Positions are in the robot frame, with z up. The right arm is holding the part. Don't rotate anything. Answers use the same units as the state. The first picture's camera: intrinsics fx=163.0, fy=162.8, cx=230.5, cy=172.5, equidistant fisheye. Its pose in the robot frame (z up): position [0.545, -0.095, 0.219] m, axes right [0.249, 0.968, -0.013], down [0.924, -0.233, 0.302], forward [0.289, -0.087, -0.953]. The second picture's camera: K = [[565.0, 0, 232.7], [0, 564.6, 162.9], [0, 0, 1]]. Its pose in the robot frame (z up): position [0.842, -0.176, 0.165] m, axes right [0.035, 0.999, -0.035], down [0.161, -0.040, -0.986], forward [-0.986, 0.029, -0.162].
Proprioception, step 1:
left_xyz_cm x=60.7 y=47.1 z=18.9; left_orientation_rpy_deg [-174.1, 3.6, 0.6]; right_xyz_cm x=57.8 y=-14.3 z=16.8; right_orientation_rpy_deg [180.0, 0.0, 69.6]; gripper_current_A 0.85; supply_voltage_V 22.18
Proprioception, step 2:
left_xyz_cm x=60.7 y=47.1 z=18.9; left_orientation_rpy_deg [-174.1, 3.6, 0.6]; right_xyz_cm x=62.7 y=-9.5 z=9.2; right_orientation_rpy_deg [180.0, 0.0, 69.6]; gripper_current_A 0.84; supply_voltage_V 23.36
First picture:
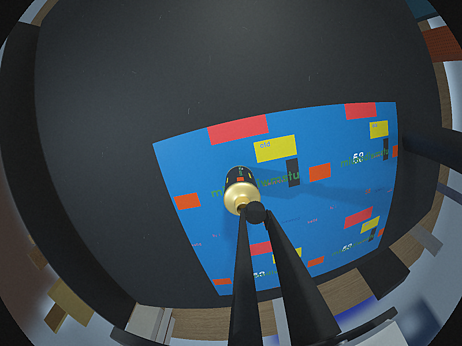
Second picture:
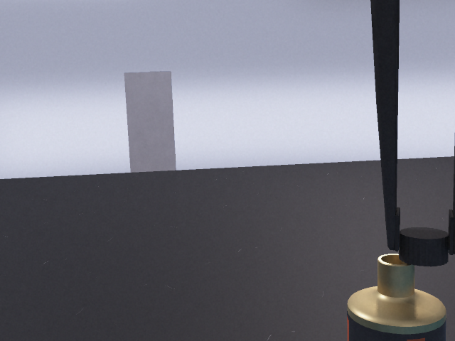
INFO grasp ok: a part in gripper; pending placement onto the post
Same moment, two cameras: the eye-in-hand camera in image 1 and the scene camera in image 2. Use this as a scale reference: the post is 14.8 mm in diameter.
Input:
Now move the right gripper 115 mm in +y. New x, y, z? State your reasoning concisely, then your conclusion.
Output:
Now at x=62.7 y=-9.5 z=9.2
Move by x=0.0 y=11.5 z=0.0
x: 62.7 + 0.0 = 62.7
y: -9.5 + 11.5 = 2.0
z: 9.2 + 0.0 = 9.2
Answer: x=62.7 y=2.0 z=9.2

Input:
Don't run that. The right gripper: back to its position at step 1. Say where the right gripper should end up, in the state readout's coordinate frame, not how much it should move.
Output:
x=57.8 y=-14.3 z=16.8

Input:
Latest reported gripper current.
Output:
0.84 A
